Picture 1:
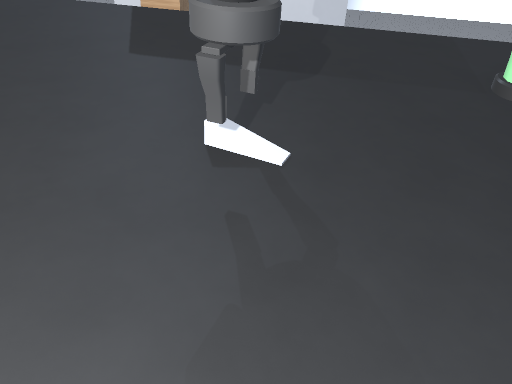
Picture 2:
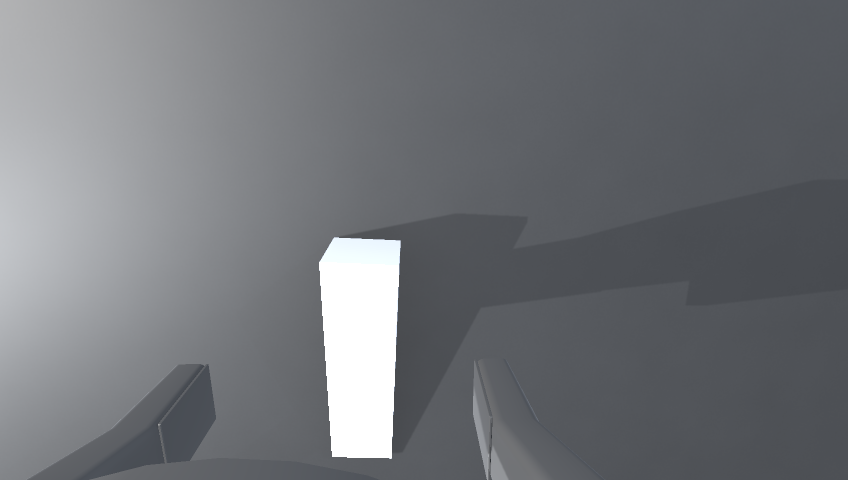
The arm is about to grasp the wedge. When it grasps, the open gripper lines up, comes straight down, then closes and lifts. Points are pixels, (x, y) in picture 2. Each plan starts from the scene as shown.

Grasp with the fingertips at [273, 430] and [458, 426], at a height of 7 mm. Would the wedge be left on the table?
No.

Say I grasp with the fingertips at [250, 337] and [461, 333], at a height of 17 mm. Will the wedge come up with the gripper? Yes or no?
Yes

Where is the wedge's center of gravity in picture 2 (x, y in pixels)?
[363, 335]
